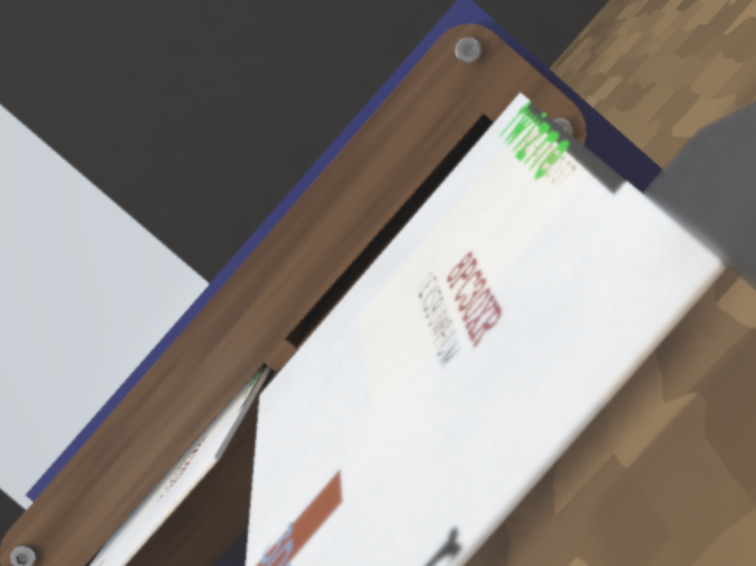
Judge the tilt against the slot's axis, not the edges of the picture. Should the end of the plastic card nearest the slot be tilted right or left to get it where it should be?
right

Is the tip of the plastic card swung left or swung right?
It's swung left.

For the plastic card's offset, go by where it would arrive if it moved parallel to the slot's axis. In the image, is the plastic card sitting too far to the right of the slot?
Yes

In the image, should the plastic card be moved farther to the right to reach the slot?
No

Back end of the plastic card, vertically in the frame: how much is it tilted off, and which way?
6°, down

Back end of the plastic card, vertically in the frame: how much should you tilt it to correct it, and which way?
6°, up

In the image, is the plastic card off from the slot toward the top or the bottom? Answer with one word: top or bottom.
top

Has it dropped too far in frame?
No
